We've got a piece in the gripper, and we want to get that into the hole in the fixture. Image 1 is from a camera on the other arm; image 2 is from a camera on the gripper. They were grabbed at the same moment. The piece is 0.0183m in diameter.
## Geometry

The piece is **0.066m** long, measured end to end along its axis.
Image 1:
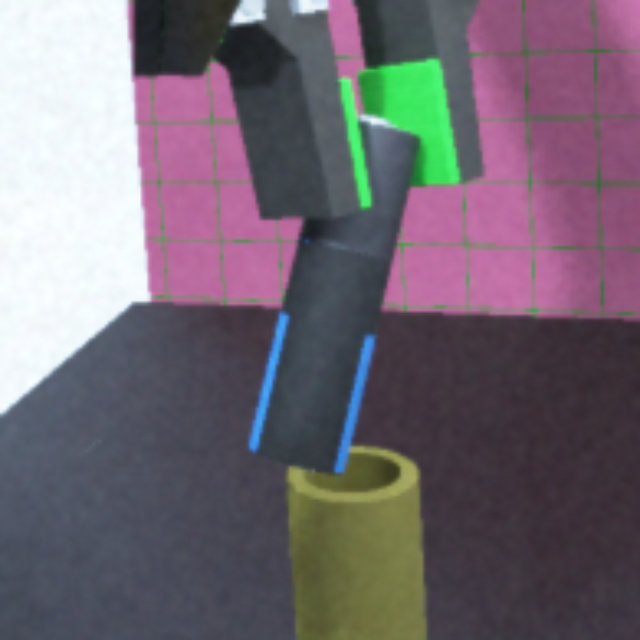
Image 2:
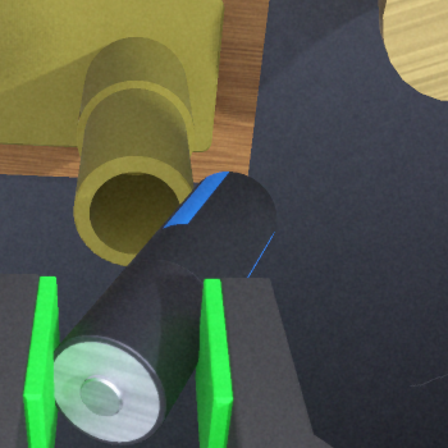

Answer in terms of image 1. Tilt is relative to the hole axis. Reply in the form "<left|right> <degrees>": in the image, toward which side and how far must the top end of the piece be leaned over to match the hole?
left 17
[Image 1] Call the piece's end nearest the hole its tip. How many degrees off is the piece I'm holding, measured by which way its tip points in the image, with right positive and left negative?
-17°
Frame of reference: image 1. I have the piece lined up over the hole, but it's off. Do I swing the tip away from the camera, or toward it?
Away from the camera.
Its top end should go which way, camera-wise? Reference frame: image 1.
Toward the camera.
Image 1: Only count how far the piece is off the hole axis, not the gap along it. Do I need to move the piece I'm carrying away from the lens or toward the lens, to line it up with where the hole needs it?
I need to move it away from the lens.
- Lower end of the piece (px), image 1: (296, 460)
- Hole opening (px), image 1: (351, 472)
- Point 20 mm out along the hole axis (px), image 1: (346, 376)
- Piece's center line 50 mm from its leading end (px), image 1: (356, 201)
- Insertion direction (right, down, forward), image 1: [0.08, 0.99, 0.15]
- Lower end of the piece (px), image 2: (232, 214)
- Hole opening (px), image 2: (135, 214)
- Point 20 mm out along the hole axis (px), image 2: (134, 260)
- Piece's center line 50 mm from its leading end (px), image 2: (142, 339)
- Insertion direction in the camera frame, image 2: [0.01, -0.52, 0.85]
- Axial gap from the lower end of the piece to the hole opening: 10.2 mm
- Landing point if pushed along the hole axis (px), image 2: (227, 192)
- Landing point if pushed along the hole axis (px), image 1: (299, 511)
